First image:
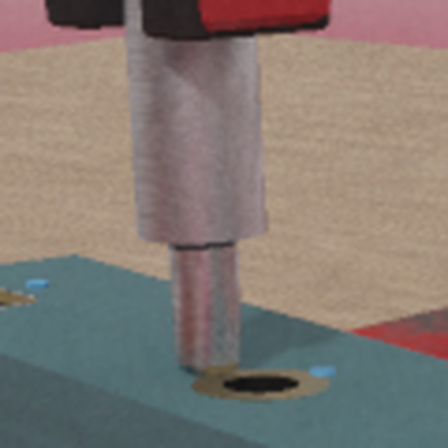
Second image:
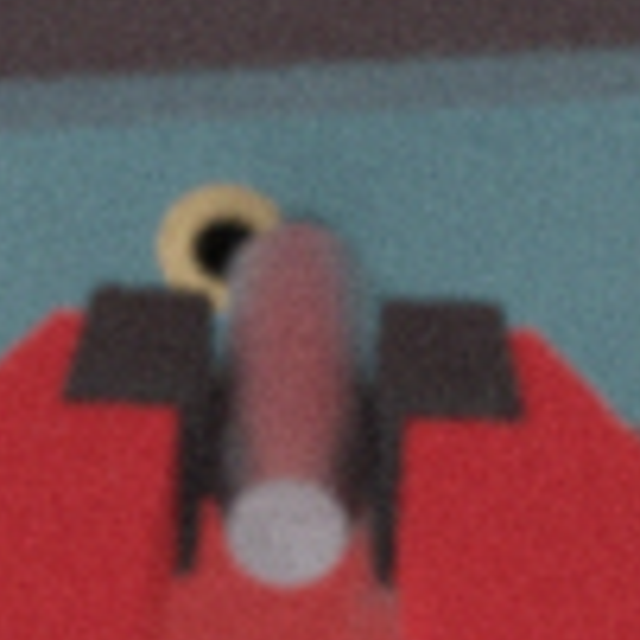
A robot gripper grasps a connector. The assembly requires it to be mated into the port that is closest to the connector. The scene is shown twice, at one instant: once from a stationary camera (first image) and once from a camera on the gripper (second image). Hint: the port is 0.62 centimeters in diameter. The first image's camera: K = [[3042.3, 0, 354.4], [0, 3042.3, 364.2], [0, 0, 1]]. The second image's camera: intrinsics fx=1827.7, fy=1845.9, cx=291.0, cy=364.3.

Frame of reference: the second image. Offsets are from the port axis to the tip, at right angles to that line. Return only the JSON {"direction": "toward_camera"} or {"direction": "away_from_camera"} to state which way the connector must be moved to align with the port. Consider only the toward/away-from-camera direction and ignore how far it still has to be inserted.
{"direction": "away_from_camera"}

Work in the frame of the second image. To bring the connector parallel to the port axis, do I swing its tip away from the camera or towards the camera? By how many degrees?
1° towards

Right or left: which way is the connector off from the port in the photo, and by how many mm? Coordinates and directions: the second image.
Right, 5 mm

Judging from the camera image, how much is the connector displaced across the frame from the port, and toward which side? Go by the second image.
5 mm toward the right

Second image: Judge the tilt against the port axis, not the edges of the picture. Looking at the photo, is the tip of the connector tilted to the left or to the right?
To the left.
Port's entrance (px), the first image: (261, 384)
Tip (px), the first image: (209, 370)
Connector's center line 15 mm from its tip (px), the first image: (199, 184)
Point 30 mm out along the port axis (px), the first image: (254, 2)
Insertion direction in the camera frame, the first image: [0.01, 0.98, 0.22]
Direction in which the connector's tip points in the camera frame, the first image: [0.04, 0.98, 0.19]
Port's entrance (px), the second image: (227, 250)
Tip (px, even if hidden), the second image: (300, 236)
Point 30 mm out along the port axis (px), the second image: (182, 425)
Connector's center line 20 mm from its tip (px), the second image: (295, 340)
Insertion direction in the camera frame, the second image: [0.07, -0.43, 0.90]
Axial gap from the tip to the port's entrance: 0 mm
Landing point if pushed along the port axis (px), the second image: (300, 235)
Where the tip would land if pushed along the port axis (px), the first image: (209, 373)

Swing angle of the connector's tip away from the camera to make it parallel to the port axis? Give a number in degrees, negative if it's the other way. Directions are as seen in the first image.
+2
